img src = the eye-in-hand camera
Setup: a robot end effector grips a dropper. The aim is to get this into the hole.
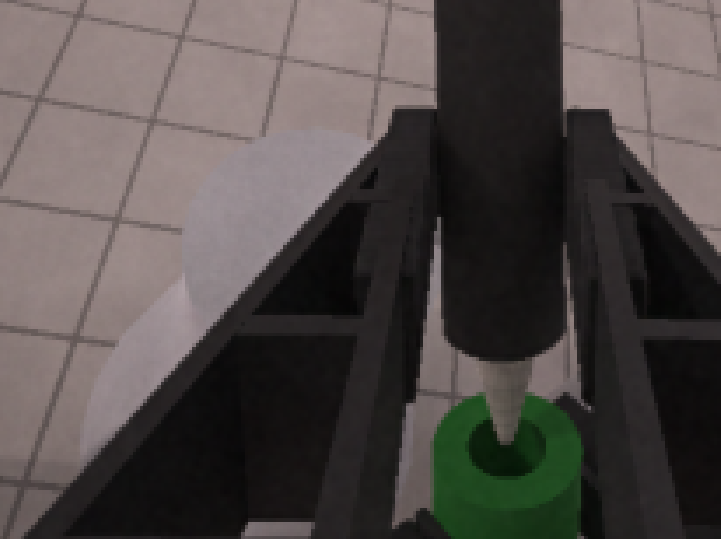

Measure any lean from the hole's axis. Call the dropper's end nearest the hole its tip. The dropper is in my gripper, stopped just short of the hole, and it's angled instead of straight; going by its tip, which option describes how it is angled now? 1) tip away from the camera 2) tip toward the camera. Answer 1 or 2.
2
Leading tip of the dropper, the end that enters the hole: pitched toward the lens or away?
Toward the lens
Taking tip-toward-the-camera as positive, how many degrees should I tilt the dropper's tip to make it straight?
-11 degrees
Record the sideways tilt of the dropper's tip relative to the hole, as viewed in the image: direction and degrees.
Right, 2°
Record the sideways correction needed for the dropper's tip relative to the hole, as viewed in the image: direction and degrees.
Left, 2°
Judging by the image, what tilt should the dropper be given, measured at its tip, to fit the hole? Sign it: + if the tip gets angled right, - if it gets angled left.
-2°
